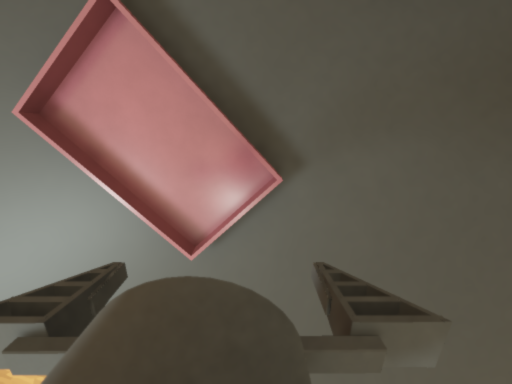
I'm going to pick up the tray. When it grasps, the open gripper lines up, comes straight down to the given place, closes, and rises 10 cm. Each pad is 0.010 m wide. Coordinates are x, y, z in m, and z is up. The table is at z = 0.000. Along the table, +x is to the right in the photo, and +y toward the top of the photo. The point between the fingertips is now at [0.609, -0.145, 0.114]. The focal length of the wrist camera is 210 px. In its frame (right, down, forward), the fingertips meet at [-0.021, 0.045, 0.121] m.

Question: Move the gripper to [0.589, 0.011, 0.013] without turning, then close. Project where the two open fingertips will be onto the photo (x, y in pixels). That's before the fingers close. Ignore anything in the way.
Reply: [137, 23] and [268, 26]

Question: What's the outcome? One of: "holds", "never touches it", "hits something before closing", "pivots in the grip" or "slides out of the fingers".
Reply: hits something before closing
